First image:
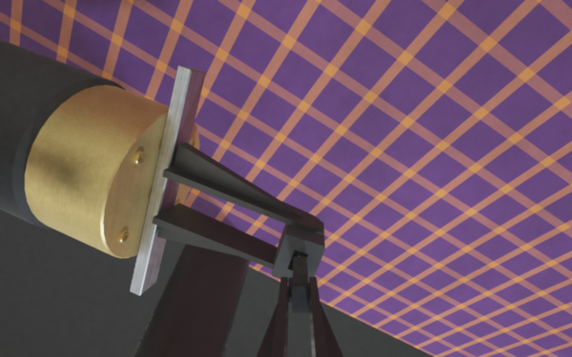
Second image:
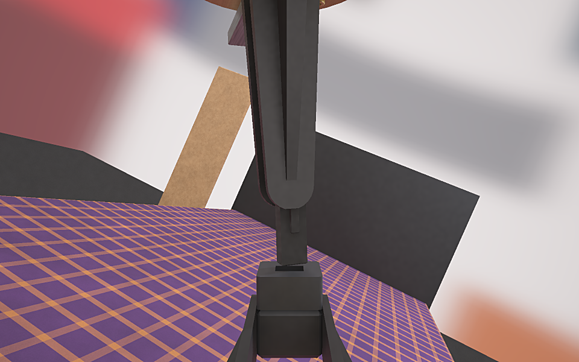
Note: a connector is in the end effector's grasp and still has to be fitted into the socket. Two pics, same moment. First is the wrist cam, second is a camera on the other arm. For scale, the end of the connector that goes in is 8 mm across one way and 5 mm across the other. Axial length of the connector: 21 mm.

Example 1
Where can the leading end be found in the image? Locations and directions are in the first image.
x=299, y=266
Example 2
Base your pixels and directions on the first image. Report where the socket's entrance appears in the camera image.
x=297, y=261
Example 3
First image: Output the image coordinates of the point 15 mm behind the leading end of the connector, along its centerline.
x=300, y=289
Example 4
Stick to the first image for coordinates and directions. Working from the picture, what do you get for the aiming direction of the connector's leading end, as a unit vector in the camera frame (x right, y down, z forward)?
[0.03, -0.27, 0.96]
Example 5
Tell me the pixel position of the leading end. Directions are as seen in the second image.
x=292, y=263
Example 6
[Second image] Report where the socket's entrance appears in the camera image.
x=289, y=268
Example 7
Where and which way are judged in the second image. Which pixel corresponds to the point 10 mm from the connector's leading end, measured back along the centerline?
x=291, y=229
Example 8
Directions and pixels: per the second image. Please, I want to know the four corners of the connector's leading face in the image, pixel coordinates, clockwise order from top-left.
x=276, y=262, x=301, y=260, x=307, y=263, x=281, y=266
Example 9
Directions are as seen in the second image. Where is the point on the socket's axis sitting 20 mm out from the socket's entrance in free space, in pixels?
x=289, y=201
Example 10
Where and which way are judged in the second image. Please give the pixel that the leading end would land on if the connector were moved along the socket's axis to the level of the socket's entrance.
x=292, y=267
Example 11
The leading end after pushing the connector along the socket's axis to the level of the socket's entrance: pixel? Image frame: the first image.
x=300, y=264
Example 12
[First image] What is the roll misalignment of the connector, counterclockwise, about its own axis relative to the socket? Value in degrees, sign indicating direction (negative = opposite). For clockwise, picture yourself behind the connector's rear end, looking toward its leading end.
19
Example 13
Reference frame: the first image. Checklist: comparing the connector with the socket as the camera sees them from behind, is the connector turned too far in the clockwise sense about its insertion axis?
No
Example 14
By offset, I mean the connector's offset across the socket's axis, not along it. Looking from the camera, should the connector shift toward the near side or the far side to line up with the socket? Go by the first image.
Near side
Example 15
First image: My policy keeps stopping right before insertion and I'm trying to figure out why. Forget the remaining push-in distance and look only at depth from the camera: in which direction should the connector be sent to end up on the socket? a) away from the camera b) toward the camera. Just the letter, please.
b
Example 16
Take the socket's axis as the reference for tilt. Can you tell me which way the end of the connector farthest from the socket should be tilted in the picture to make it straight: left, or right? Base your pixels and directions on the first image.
Left
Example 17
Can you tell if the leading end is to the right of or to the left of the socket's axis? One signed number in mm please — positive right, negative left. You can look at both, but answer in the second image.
0.8
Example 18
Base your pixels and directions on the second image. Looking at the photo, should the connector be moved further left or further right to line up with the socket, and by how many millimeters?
Further left, 0.8 mm
